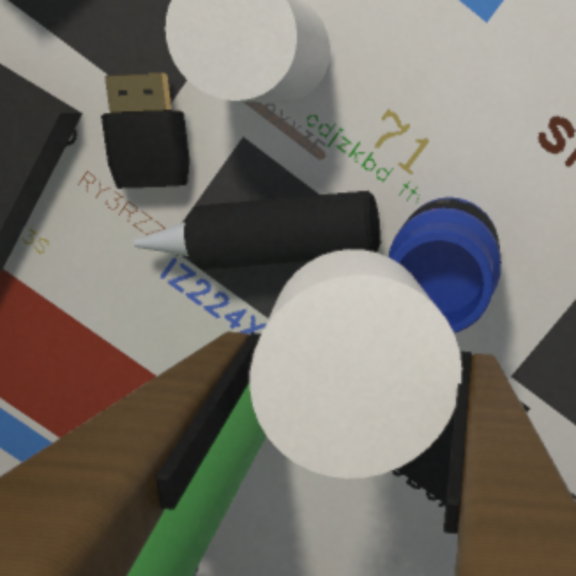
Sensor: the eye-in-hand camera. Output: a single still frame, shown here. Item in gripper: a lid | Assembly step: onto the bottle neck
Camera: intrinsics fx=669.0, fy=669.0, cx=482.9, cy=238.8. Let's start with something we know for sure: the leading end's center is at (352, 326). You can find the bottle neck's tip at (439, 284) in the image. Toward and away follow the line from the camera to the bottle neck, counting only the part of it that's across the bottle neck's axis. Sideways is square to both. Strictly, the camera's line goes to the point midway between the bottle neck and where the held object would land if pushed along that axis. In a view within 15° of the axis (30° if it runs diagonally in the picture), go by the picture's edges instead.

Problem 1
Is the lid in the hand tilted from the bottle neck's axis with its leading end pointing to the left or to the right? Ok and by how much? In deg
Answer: left, 9 degrees
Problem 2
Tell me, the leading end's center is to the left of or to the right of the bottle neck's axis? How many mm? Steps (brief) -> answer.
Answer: Leading end at (352, 326), bottle neck at (439, 284)
Gap along the axis ≈ 21.0 mm
Pushed straight on, it lands at (373, 294)
Its miss has a component of 55.6 px to the left
Scale that way ≈ 4.93 px/mm
Offset = 55.6 / 4.93 = 11.3 mm
So: left, 11.3 mm
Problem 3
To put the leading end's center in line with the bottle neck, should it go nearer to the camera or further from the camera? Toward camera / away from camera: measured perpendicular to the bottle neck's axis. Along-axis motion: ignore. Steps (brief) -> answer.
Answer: Leading end at (352, 326), bottle neck at (439, 284)
Gap along the axis ≈ 21.0 mm
Pushed straight on, it lands at (373, 294)
Its miss has a component of 37.0 px further from the camera
Scale that way ≈ 4.75 px/mm
Offset = 37.0 / 4.75 = 7.8 mm
So: nearer
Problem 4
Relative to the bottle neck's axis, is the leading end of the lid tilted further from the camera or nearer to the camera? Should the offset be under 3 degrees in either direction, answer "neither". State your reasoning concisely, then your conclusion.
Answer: Leading end at (352, 326)
30 mm back along its center line: (359, 377)
If it were straight, that would be at (307, 398)
The difference has a component of 37.0 px nearer to the camera
At about 7.27 px/mm, that's 37.0 / 7.27 = 5.1 mm
Its tail end leans asin(5.1 / 30) = 10° that way, so its leading end points further from the camera
So: further
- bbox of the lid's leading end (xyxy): [272, 249, 429, 402]
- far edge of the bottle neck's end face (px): (418, 329)
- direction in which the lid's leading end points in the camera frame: [-0.22, -0.09, 0.97]
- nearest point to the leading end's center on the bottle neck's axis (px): (430, 314)
